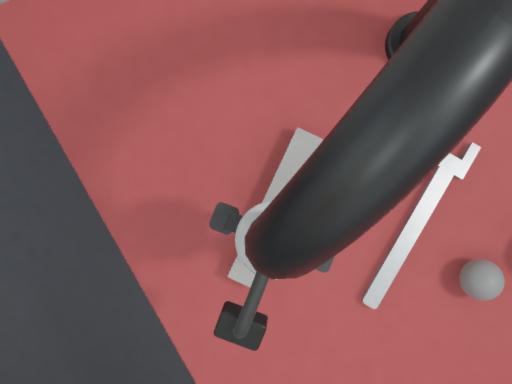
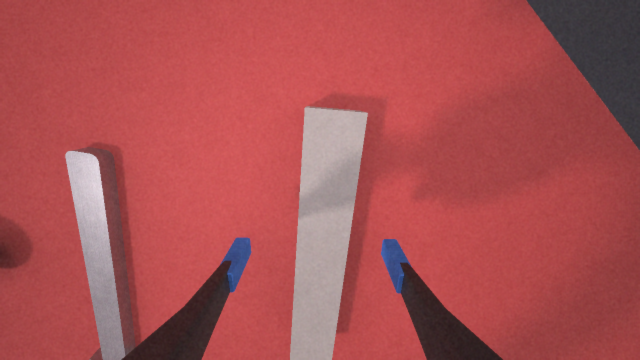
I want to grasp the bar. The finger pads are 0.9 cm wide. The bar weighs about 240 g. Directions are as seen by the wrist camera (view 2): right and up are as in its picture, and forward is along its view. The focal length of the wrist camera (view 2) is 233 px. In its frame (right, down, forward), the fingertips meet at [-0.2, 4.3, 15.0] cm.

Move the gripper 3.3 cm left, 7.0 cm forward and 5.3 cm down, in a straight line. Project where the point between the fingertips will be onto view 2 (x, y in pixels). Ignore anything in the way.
[282, 281]

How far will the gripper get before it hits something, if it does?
About 5.7 cm
